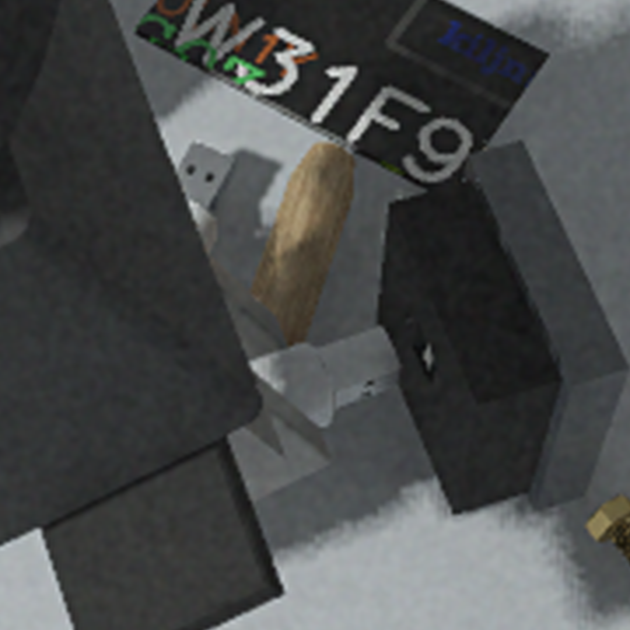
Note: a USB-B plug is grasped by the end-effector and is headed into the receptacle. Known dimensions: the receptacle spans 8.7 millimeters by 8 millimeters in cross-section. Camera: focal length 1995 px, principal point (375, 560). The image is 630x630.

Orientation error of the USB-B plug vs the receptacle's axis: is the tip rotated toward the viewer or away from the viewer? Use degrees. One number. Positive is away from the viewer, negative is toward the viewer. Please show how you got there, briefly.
If it were straight, the USB-B plug would be seen about 77° from end-on
It's seen about 70° from end-on
Its back end leans 77 - 70 = 7° toward the viewer, so its tip points away from the viewer
So: 7
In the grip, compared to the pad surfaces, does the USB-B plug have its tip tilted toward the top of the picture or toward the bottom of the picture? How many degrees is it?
5° up
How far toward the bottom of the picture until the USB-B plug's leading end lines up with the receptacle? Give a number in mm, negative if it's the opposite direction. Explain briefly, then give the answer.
Tip at (389, 357), receptacle at (424, 355)
Gap along the axis ≈ 5.2 mm
Pushed straight in, it lands at (421, 348)
Its miss has a component of 7.9 px toward the top of the picture
Scale that way ≈ 6.53 px/mm
Offset = 7.9 / 6.53 = 1.2 mm
So: 1.2
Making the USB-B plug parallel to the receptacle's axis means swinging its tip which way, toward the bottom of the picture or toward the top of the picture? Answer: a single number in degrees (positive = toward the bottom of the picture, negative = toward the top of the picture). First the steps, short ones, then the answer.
Tip at (389, 357)
10 mm back along its center line: (331, 378)
If it were straight, that would be at (328, 375)
The difference has a component of 3.2 px toward the bottom of the picture
At about 6.59 px/mm, that's 3.2 / 6.59 = 0.5 mm
Its back end leans asin(0.5 / 10) = 3° that way, so its tip points toward the top of the picture
So: 3
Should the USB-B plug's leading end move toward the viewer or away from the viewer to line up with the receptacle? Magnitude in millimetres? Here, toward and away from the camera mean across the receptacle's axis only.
Hard to tell from this view: probably between 4.0 mm toward and 6.0 mm away. I'd look again from closer, or from another side.
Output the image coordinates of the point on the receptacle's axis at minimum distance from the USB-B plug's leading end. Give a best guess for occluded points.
(392, 364)
